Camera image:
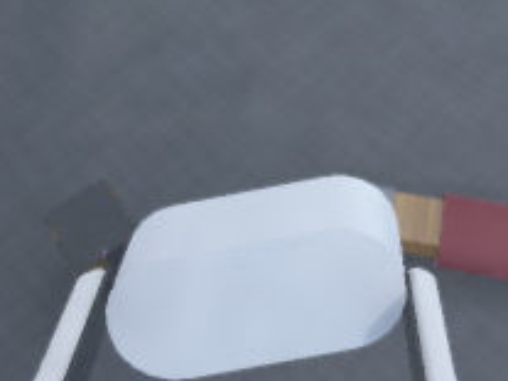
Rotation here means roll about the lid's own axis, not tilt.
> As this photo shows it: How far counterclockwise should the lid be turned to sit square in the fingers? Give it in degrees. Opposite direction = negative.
-13

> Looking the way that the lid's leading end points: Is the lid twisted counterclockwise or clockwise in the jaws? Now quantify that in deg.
counterclockwise, 13°

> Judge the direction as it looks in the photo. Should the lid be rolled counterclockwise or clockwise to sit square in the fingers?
clockwise

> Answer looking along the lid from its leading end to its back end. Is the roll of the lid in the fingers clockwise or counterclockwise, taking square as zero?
clockwise
